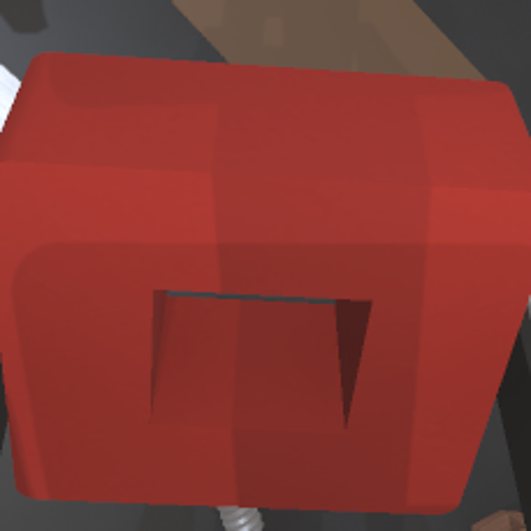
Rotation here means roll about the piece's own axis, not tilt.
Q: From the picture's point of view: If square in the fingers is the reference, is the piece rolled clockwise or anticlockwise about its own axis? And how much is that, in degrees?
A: clockwise, 5°
